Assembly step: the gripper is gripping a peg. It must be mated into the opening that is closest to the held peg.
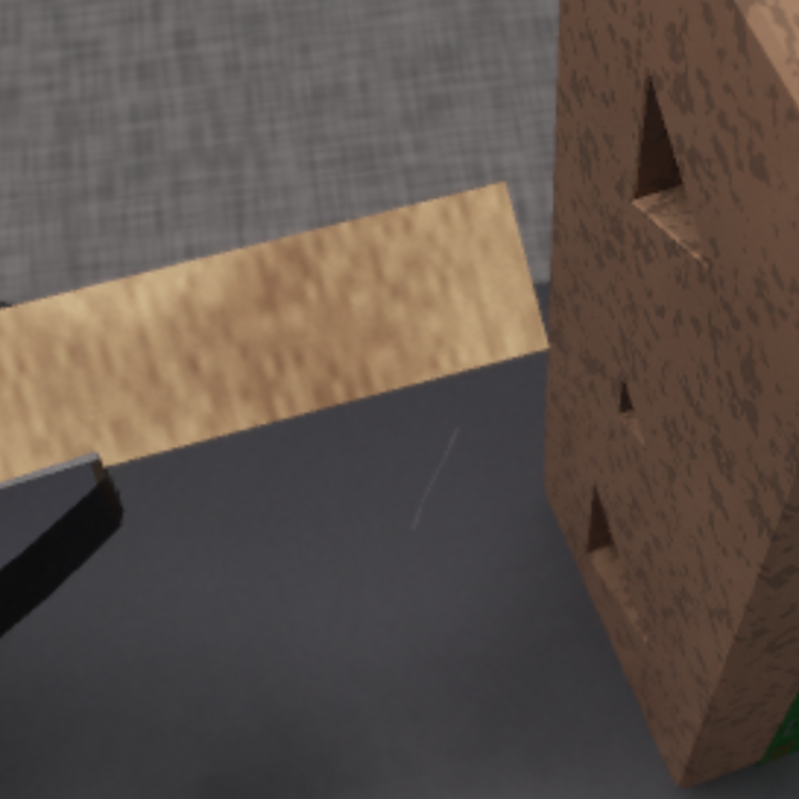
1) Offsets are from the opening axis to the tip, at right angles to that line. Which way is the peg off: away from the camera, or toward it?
toward
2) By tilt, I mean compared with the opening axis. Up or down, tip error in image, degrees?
Down 3.2°
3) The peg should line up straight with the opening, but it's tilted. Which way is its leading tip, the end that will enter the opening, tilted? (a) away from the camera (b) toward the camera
b
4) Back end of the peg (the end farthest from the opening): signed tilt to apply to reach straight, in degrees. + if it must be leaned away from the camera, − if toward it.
-2.0°
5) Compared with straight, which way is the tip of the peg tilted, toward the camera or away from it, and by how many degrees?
Toward the camera, 2.0°
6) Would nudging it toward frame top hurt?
No
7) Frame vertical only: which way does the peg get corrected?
Toward the top
